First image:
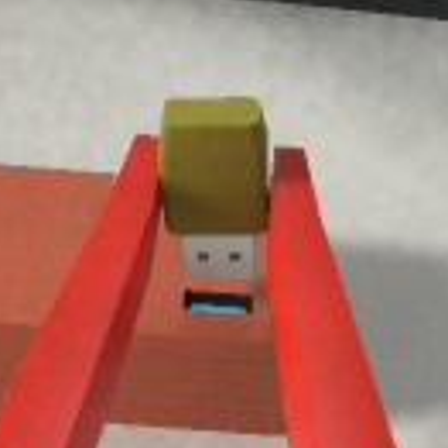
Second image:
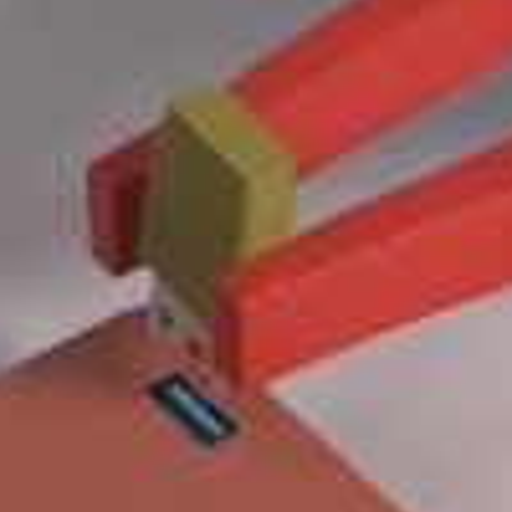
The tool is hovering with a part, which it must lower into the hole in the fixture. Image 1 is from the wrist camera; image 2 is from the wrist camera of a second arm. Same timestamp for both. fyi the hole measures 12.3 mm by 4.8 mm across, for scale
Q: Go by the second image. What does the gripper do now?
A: Swing the part's top 8° to the left, pivoting on its leading end. Then push it straight in.
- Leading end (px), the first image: [221, 269]
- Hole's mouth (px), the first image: [218, 302]
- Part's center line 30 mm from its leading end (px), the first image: [212, 133]
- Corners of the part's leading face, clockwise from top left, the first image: [187, 260], [256, 260], [255, 279], [185, 279]
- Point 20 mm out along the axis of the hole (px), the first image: [226, 212]
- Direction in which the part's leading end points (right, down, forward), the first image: [0.03, 0.79, 0.61]
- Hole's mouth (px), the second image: [191, 409]
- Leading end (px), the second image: [190, 362]
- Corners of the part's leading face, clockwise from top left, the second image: [142, 336], [174, 321], [238, 388], [205, 403]
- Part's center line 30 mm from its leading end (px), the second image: [226, 162]
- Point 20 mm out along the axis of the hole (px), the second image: [188, 279]
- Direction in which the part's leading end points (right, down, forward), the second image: [-0.20, 0.75, 0.63]
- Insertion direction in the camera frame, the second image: [-0.05, 0.77, 0.63]
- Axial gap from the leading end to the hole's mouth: 7.5 mm
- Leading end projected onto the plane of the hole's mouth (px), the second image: [191, 409]
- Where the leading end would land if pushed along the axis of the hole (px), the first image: [218, 301]
